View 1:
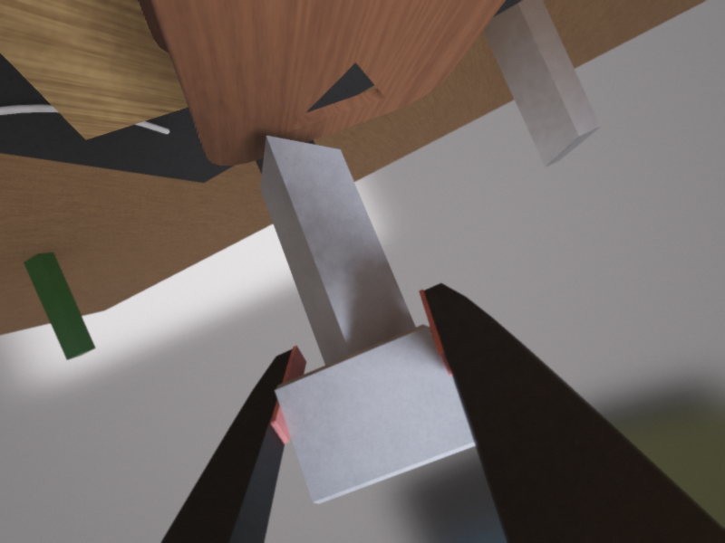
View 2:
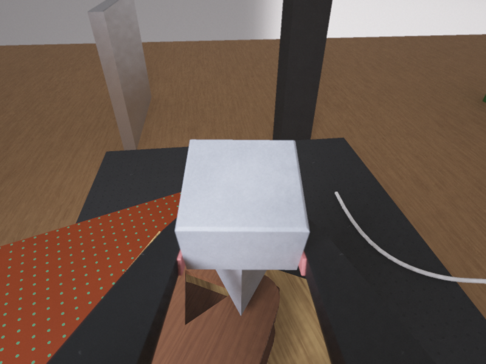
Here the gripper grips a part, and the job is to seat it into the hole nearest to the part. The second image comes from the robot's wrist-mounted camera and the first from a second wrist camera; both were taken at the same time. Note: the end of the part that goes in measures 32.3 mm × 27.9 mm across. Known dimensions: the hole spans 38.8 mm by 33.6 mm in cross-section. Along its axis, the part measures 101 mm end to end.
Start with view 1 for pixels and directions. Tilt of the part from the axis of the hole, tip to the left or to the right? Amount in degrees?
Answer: right, 2°

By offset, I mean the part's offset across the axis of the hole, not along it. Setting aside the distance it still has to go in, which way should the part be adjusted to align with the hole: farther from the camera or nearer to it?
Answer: Nearer

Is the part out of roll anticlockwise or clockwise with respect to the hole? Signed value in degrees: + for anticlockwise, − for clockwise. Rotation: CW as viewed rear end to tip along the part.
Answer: 22

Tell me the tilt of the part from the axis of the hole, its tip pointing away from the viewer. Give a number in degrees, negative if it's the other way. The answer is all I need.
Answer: 12
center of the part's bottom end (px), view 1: (288, 157)
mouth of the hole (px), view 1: (342, 99)
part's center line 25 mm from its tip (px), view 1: (314, 222)
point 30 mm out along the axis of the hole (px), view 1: (380, 182)
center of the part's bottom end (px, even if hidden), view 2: (241, 284)
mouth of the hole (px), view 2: (202, 293)
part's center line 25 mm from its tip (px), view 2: (241, 267)
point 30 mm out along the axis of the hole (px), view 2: (199, 263)
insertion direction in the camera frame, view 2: [-0.01, 0.79, 0.61]
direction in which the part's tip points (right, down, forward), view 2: [-0.01, 0.64, 0.77]
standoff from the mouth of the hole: 9.0 mm
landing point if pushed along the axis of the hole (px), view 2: (241, 293)
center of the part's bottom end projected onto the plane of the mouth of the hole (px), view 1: (278, 133)
